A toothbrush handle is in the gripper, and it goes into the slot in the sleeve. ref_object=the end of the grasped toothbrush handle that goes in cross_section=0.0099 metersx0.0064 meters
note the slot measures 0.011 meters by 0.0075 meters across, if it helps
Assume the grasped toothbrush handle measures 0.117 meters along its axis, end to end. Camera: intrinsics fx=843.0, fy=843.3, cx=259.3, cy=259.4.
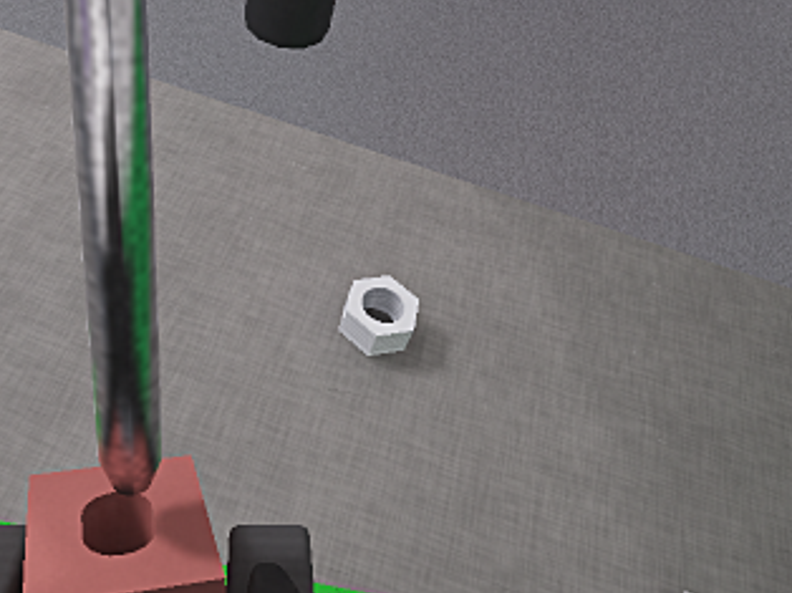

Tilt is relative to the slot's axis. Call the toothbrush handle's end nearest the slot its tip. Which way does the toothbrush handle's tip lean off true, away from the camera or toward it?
Away

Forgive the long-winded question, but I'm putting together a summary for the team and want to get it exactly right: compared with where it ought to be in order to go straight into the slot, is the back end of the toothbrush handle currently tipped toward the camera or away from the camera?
Toward

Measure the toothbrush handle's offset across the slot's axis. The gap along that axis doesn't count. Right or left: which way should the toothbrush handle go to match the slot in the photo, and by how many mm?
Left, 1.6 mm

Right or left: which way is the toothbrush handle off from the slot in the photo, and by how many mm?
Right, 1.6 mm
